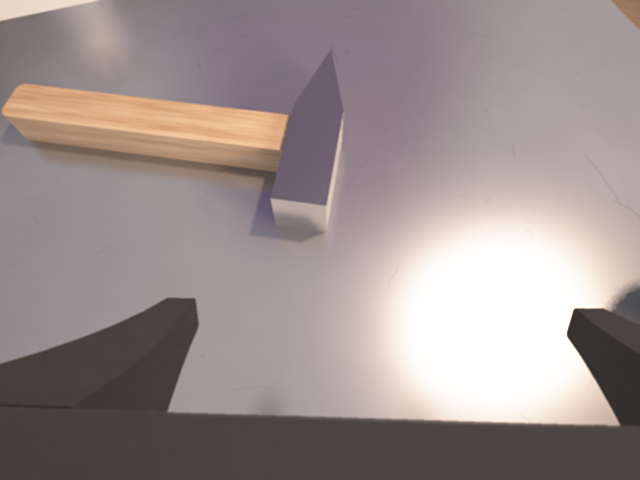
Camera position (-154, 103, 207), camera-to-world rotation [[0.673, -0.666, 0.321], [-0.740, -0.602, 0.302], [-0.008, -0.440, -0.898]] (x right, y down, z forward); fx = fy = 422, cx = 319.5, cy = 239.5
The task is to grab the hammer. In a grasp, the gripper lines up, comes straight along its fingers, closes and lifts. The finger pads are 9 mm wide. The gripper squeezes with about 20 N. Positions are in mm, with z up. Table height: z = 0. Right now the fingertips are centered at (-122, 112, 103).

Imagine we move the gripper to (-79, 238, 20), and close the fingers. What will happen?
A finger hits the hammer on the way in.
